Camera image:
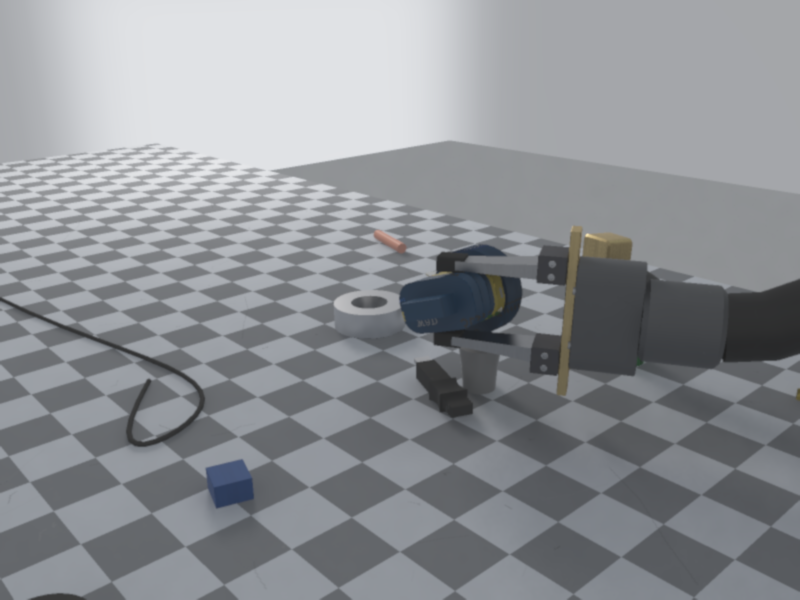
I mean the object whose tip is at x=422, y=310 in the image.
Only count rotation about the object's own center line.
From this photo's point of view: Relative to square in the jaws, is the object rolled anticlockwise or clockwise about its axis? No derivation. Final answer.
anticlockwise

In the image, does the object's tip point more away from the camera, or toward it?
toward

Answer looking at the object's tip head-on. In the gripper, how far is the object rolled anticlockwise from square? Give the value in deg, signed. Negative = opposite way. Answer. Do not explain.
19

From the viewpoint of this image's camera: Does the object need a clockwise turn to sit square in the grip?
yes

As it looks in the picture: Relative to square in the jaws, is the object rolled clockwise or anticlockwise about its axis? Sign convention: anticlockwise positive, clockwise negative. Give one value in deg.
19
